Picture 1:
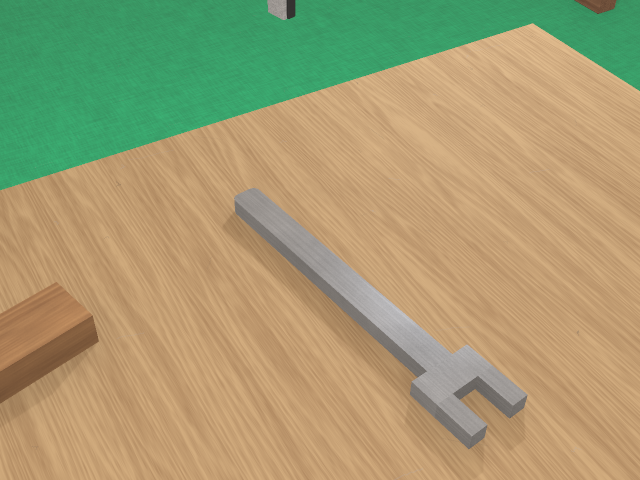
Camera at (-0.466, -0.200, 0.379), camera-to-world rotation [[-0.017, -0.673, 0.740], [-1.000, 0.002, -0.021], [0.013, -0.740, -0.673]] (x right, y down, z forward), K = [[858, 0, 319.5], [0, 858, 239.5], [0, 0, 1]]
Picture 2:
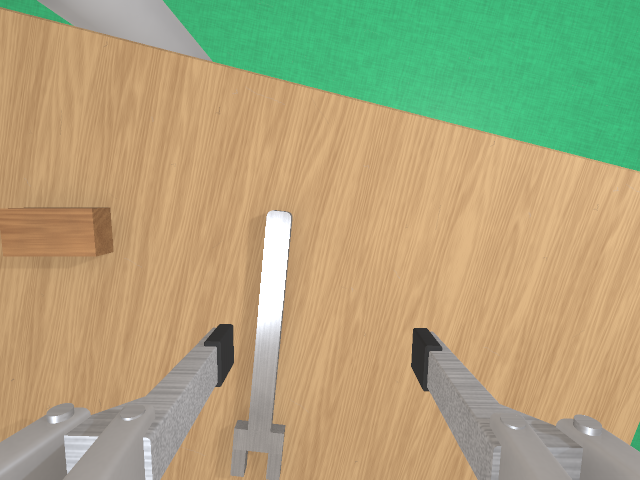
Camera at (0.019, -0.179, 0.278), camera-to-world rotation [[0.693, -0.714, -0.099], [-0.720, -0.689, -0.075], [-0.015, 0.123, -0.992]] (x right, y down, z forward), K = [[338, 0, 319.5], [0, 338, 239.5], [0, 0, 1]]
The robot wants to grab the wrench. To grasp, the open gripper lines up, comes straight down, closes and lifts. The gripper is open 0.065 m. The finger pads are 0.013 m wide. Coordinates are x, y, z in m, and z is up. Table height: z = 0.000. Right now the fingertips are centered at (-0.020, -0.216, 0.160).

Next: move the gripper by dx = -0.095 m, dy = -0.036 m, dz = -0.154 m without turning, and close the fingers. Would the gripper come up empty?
No.

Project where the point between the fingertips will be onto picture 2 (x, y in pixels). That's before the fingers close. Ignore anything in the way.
(277, 372)

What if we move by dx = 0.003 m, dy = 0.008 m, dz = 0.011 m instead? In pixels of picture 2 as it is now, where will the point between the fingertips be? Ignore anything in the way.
(310, 339)

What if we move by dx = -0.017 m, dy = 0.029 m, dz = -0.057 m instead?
(261, 285)
